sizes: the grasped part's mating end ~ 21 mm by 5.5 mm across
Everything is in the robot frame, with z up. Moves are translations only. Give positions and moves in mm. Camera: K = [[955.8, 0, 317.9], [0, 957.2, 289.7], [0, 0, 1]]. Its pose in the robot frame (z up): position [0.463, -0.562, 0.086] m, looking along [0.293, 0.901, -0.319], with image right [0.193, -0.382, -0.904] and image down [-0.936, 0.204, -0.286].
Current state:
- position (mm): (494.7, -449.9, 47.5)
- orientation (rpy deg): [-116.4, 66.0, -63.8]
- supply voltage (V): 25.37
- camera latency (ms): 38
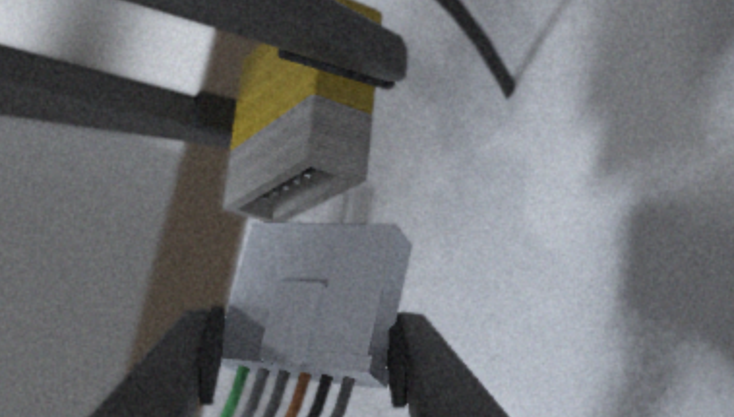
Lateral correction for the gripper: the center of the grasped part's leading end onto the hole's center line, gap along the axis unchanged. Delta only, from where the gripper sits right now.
(-0.4, 5.0, 4.5)
